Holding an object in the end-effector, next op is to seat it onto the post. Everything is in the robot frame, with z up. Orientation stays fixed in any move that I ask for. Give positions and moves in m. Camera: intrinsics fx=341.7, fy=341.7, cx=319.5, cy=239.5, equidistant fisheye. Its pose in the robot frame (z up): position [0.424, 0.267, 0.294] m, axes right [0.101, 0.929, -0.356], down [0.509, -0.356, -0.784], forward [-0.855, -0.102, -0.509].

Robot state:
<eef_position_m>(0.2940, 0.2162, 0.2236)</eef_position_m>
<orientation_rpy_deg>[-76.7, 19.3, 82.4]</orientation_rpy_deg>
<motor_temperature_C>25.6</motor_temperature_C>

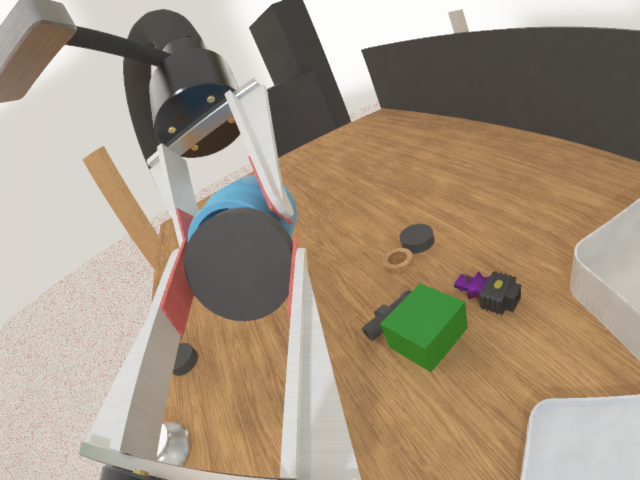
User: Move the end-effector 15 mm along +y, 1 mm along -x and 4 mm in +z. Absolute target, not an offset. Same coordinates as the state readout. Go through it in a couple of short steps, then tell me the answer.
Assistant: Now at (0.2940, 0.2162, 0.2236)
Move by (-0.0010, 0.0150, 0.0040)
x: 0.2940 - 0.0010 = 0.2930
y: 0.2162 + 0.0150 = 0.2312
z: 0.2236 + 0.0040 = 0.2276
Final answer: (0.2930, 0.2312, 0.2276)
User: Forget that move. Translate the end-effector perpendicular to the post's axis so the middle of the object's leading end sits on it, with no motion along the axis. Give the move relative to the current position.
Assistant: (-0.0020, -0.0059, 0.0070)
